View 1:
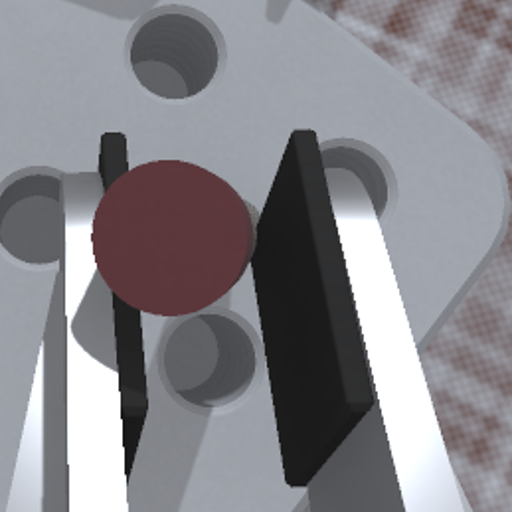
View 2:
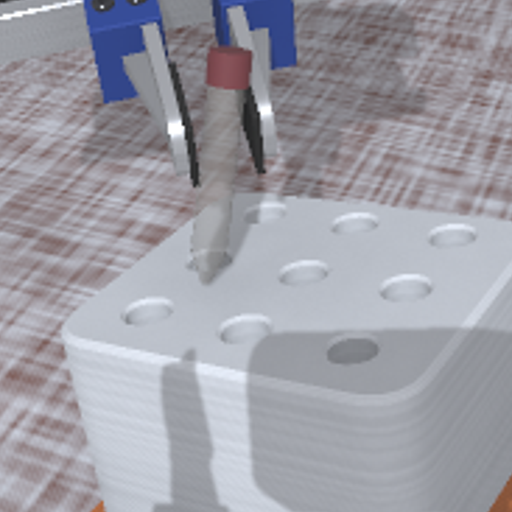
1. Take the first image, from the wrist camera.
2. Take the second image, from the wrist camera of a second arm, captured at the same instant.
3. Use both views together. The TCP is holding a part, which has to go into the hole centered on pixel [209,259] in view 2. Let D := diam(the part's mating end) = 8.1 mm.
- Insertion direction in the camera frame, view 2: [0.19, 0.89, 0.41]
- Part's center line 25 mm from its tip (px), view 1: [211, 233]
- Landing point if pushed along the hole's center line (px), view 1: [229, 233]
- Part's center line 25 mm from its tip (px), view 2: [217, 176]
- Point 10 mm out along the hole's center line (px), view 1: [228, 366]
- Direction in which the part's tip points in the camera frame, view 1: [0.26, 0.06, 0.96]
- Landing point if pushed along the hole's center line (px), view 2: [206, 288]
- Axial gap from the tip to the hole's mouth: 1.6 mm
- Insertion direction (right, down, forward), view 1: [-0.01, 0.14, 0.99]

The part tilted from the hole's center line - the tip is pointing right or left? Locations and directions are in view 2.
Left

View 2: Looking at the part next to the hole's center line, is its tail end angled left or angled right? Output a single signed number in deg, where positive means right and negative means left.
15.8

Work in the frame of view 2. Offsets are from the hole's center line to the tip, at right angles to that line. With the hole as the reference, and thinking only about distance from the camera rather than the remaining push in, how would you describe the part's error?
Closer to the camera than the target

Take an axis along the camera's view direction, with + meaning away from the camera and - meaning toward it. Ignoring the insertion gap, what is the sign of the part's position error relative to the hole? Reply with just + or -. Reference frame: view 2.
-
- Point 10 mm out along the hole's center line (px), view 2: [202, 221]
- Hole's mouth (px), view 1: [211, 360]
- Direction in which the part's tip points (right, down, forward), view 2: [-0.08, 0.94, 0.33]
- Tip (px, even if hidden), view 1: [232, 232]

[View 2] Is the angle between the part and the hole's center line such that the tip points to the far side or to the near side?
Near side

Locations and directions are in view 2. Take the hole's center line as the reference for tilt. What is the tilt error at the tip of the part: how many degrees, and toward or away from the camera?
5.2° toward the camera
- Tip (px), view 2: [205, 282]

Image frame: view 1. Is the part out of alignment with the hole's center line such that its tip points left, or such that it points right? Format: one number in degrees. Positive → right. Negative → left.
15.9

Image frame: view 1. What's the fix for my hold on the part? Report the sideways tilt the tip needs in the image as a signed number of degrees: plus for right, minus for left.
-15.9°
